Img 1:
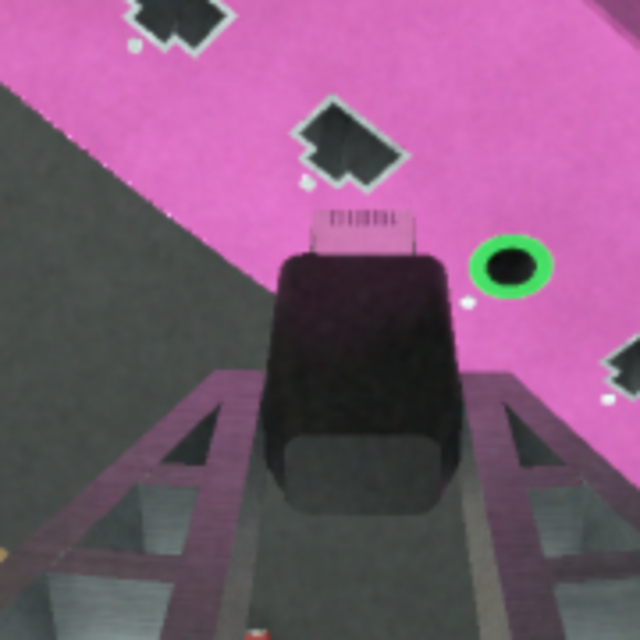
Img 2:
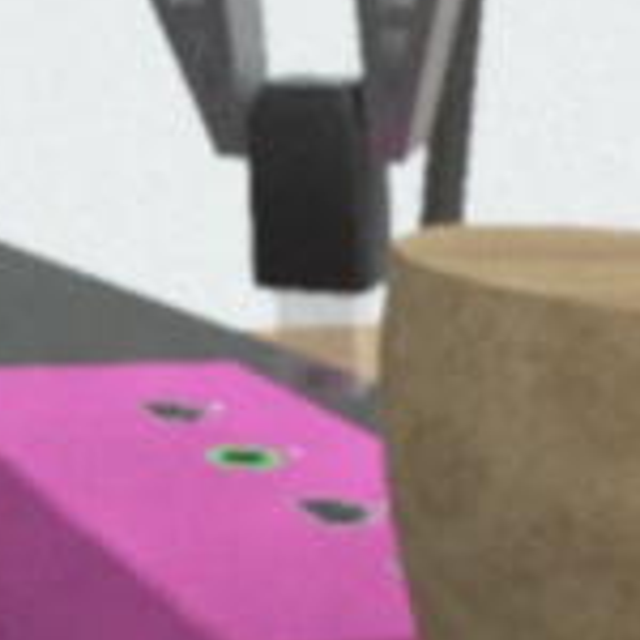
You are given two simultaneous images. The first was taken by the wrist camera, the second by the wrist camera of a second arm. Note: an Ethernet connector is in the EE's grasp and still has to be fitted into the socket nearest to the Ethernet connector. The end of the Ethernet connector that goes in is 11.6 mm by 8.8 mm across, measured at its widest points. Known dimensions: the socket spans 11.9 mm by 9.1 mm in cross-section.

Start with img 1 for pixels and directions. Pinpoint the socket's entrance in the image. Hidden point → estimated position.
(350, 144)
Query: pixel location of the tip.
(362, 232)
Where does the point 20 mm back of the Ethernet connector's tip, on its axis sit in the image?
(362, 328)
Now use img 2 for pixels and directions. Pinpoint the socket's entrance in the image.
(331, 512)
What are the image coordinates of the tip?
(326, 387)
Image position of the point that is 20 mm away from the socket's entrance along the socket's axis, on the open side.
(343, 371)
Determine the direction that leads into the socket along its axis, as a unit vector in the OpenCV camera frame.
[-0.08, 0.98, 0.16]
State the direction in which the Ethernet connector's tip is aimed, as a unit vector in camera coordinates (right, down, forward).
[0.03, 0.97, 0.24]
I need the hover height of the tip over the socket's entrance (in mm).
17
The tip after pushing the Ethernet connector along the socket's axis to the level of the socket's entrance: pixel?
(316, 505)
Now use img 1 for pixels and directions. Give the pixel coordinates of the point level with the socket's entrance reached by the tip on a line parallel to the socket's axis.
(373, 156)
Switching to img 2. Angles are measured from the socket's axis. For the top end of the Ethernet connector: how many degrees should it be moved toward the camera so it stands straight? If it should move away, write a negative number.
-4°
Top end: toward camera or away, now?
toward
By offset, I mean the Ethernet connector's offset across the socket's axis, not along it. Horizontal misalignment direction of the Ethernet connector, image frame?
left
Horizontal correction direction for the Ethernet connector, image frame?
right
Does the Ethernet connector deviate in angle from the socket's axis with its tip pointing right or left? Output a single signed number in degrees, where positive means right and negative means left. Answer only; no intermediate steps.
6
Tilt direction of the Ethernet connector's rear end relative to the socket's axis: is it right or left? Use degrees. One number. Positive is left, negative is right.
6
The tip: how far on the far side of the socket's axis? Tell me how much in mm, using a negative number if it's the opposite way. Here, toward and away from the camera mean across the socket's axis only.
3
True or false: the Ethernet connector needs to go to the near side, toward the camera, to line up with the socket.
True
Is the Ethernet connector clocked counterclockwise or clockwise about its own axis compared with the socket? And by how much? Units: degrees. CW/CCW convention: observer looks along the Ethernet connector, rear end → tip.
42° counterclockwise
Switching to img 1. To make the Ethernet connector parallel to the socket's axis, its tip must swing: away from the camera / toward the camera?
Toward
